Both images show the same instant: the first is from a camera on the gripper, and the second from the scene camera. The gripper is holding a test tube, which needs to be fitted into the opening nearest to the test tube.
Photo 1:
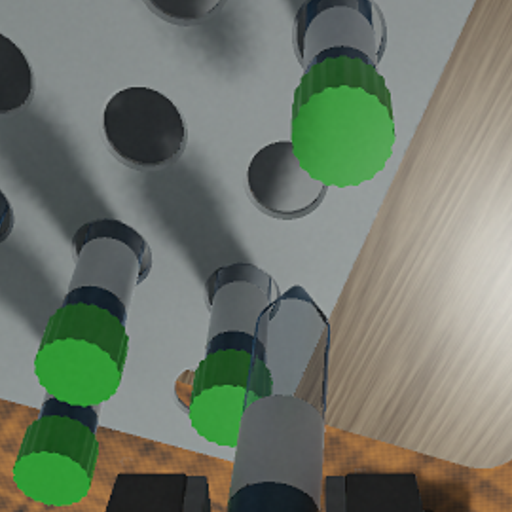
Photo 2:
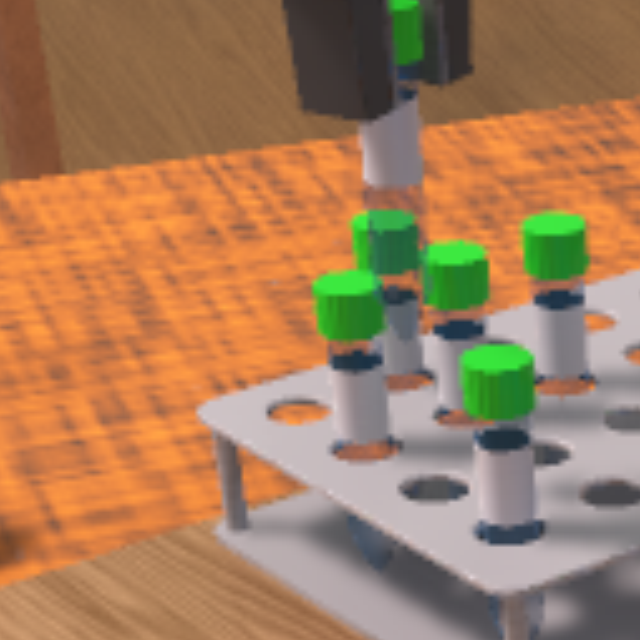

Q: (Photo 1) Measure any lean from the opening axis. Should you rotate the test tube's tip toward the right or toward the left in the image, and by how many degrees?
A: Toward the left, 2°
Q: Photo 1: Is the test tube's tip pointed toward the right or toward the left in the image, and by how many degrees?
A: Toward the right, 2°
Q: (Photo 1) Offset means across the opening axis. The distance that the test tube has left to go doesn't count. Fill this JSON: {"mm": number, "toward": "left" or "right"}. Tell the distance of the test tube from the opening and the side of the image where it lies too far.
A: {"mm": 2.7, "toward": "right"}
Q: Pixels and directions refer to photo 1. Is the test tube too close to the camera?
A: No.
